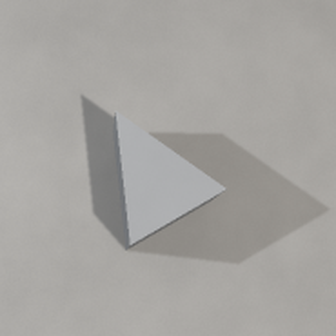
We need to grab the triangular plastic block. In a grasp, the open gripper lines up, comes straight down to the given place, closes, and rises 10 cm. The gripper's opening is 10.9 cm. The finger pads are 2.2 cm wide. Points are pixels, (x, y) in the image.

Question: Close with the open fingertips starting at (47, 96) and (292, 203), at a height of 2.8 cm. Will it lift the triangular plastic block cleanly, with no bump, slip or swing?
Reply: Yes.
